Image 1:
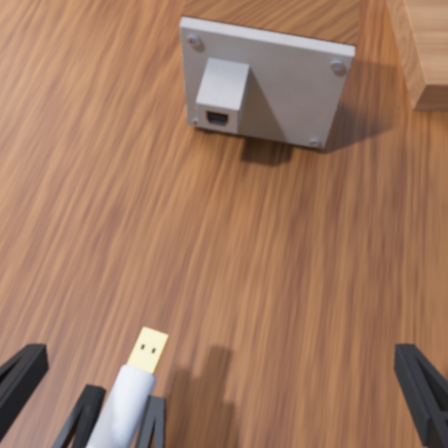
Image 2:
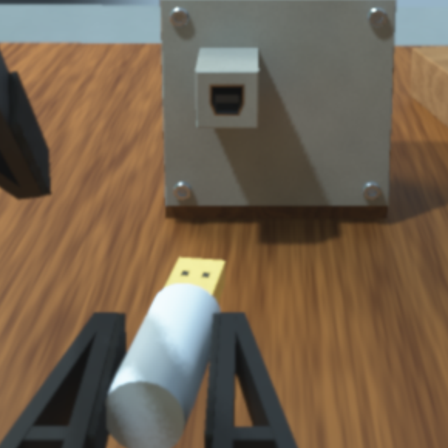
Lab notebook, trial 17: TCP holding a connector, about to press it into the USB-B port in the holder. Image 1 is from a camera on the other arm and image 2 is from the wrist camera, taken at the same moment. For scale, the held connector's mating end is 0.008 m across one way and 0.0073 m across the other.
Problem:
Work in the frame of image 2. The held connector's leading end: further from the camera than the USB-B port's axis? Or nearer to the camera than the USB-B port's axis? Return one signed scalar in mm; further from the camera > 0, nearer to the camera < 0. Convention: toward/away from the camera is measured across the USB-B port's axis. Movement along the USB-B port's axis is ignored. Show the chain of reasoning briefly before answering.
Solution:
Image 2: tip at x=202, y=278, USB-B port at x=226, y=100
Image 1: tip at x=156, y=334, USB-B port at x=217, y=118
Let g be the gap along the axis, d the offset away from image 2's camera, and s the offset to the right in image 2
s ≈ -1.7 mm
In image 2 it looks 30.9 mm out along the axis: 0.32 g + 0.95 d + 0.01 s = 30.9
In image 1 it looks 70.5 mm out along the axis: 0.81 g + 0.59 d - 0.03 s = 70.5
Solving: g = 83.8 mm, d = 4.3 mm
Answer: 4.3
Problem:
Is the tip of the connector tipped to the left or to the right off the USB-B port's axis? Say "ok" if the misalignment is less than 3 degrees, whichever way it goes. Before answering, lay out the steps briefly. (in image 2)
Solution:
Tip at x=202, y=278
30 mm back along its center line: x=159, y=381
If it were straight, that would be at x=191, y=391
The difference has a component of 32.7 px to the left
At about 7.17 px/mm, that's 32.7 / 7.17 = 4.6 mm
Its tail end leans asin(4.6 / 30) = 9° that way, so its tip points to the right
Answer: Right
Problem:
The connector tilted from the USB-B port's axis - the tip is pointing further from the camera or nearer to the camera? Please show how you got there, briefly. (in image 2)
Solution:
Tip at x=202, y=278
30 mm back along its center line: x=159, y=381
If it were straight, that would be at x=191, y=391
The difference has a component of 5.6 px nearer to the camera
At about 6.3 px/mm, that's 5.6 / 6.3 = 0.9 mm
Its tail end leans asin(0.9 / 30) = 2° that way, so its tip points further from the camera
Answer: Further
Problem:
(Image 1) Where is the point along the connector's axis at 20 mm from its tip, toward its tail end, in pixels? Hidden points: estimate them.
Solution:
x=128, y=399
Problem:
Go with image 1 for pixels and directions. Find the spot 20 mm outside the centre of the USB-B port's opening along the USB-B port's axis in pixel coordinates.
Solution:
x=206, y=160
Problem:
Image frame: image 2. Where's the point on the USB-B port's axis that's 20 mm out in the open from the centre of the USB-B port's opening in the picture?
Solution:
x=224, y=126
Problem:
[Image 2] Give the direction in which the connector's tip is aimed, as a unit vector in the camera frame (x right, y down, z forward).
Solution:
[0.15, -0.17, 0.97]
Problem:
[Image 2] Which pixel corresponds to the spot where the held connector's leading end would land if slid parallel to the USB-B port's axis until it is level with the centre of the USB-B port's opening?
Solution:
x=219, y=113
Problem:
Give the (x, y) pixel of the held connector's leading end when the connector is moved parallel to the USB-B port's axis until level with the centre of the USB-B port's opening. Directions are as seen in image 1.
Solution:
x=212, y=123
